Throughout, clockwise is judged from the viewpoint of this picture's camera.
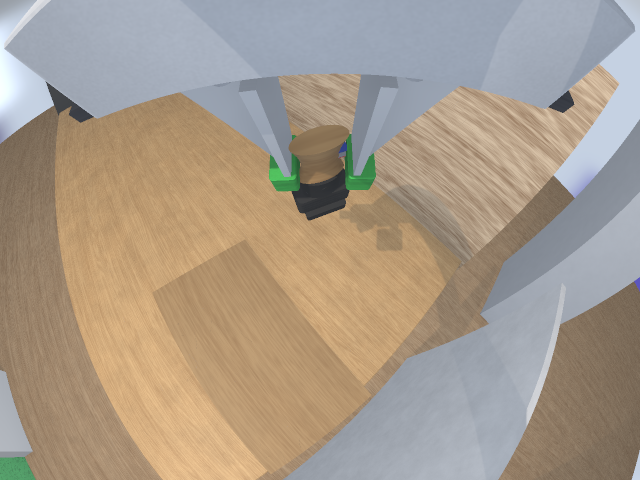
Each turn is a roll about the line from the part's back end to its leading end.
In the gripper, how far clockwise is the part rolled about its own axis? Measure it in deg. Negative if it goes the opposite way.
-20

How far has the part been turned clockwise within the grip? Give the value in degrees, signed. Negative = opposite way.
-20
